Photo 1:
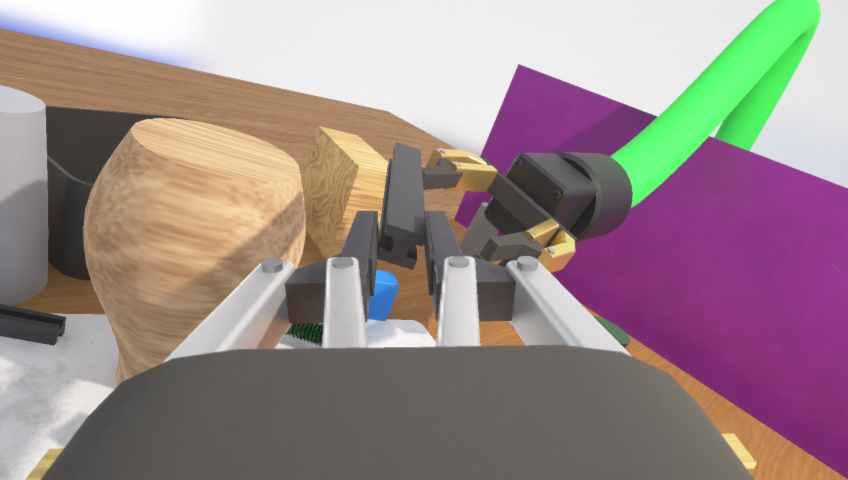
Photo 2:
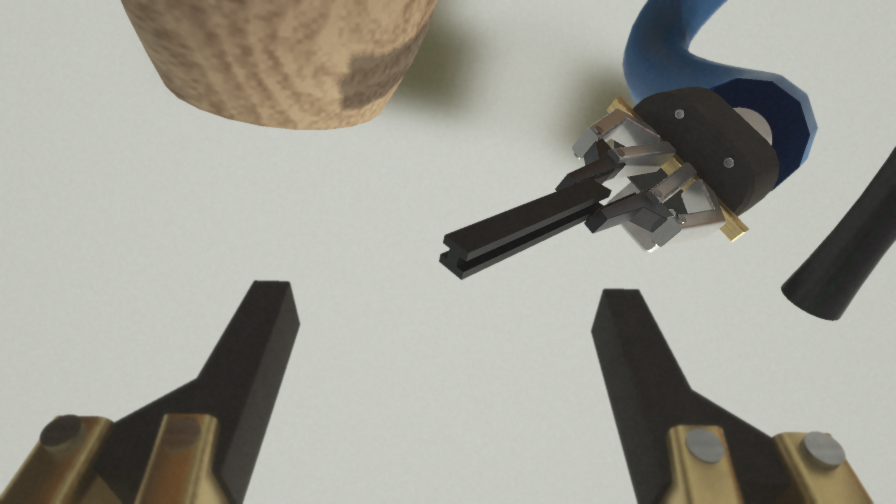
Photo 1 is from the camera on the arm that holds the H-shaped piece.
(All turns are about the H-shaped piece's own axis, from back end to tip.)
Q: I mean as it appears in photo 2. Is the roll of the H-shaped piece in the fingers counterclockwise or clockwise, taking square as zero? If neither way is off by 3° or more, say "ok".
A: Counterclockwise

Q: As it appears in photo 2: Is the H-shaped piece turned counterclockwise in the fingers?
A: Yes
